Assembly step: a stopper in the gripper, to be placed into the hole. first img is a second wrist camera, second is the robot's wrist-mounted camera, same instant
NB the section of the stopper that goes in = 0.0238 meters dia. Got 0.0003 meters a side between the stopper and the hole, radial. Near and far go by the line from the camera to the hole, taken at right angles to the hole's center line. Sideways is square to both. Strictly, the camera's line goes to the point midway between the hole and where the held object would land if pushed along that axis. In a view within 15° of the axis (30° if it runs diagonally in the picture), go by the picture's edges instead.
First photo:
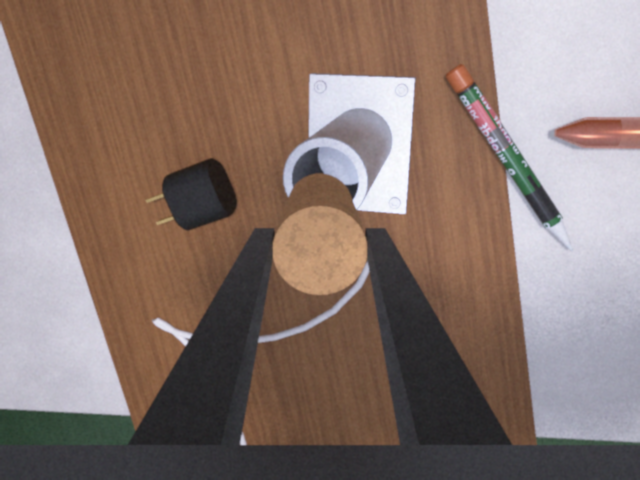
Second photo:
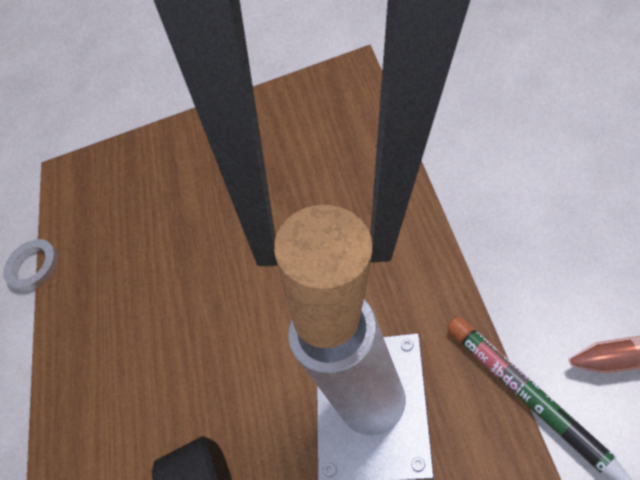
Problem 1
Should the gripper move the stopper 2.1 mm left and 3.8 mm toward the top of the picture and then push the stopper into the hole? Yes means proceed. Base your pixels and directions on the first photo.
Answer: No. Tilt the stopper's rear end 12.4 degrees left, pivoting on its leading end. Then make that move, and slide it straight in.
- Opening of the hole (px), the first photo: (324, 180)
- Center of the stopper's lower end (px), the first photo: (319, 204)
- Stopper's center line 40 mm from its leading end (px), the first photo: (319, 246)
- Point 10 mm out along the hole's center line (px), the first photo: (318, 187)
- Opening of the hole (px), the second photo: (331, 328)
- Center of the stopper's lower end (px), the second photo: (326, 316)
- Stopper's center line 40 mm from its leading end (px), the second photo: (323, 252)
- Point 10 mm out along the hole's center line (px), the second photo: (324, 316)
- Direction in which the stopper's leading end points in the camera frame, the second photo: [0.02, 0.53, 0.85]
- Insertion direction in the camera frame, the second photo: [0.24, 0.52, 0.82]
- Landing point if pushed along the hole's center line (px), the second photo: (338, 338)
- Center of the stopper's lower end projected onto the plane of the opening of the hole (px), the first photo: (330, 191)
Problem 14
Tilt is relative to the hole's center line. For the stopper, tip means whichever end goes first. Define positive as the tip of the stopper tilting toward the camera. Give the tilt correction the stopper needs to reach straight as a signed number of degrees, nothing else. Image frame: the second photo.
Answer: 5.7
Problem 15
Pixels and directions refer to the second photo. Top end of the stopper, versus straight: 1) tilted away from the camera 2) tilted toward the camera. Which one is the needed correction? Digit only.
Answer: 1
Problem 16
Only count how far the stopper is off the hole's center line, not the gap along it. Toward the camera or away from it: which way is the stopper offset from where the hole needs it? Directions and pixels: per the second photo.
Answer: Toward
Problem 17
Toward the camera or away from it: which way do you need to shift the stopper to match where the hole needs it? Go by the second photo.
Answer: Away
